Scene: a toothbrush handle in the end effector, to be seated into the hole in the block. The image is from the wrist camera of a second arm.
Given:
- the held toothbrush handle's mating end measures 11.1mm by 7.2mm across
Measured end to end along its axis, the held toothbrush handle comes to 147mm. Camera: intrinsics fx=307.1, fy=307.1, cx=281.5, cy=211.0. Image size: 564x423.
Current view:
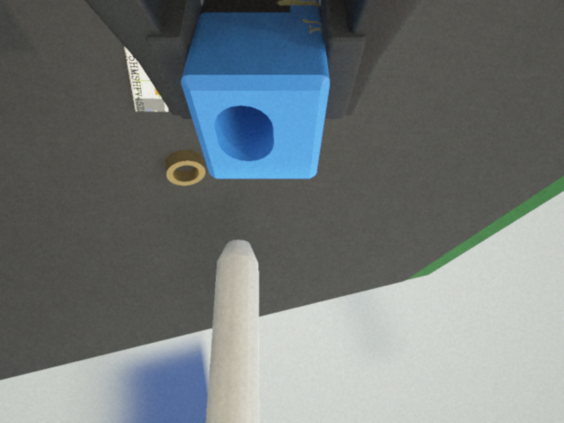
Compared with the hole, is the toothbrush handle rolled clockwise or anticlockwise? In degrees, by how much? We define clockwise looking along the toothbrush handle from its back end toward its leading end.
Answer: Clockwise, 2 deg
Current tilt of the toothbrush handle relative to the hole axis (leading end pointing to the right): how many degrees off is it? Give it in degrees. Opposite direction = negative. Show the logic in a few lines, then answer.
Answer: Leading end at (239,247)
20 mm back along its center line: (235,364)
If it were straight, that would be at (229,365)
The difference has a component of 6.0 px to the right
At about 6.5 px/mm, that's 6.0 / 6.5 = 0.9 mm
Its back end leans asin(0.9 / 20) = 3° that way, so its leading end points to the left
Final answer: -3
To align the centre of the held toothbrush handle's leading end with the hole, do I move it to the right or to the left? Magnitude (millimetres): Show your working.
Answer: Leading end at (239,247), hole at (245,136)
Gap along the axis ≈ 24.7 mm
Pushed straight in, it lands at (246,151)
Its miss has a component of 2.9 px to the right
Scale that way ≈ 4.46 px/mm
Offset = 2.9 / 4.46 = 0.7 mm
Final answer: Left, 0.7 mm
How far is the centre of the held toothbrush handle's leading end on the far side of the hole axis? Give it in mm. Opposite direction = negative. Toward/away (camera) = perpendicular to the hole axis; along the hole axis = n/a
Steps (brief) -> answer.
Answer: Leading end at (239,247), hole at (245,136)
Gap along the axis ≈ 24.7 mm
Pushed straight in, it lands at (246,151)
Its miss has a component of 14.5 px further from the camera
Scale that way ≈ 3.14 px/mm
Offset = 14.5 / 3.14 = 4.6 mm
Final answer: 4.6
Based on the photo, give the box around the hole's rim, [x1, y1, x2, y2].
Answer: [214, 105, 273, 161]
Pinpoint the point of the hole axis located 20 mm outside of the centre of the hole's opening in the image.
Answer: (238,213)
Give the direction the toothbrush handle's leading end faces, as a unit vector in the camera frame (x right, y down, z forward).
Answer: [-0.05, -0.85, 0.53]
